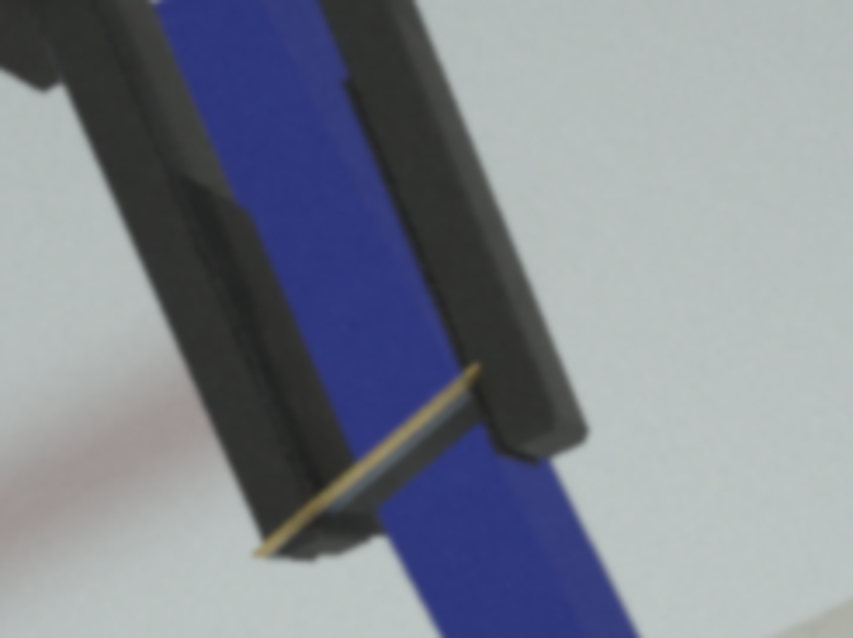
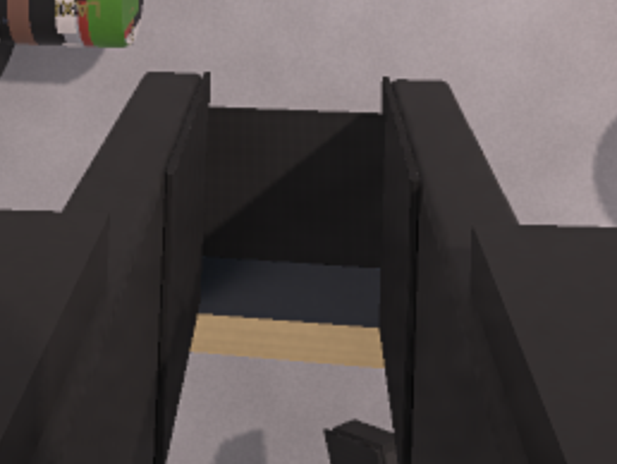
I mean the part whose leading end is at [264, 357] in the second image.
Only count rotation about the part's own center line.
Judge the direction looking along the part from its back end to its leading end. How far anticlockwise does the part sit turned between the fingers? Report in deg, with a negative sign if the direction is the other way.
-15

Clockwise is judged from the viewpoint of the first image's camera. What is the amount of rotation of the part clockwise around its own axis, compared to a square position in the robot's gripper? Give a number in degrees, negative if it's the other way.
-15

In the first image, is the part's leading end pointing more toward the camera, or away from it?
Toward
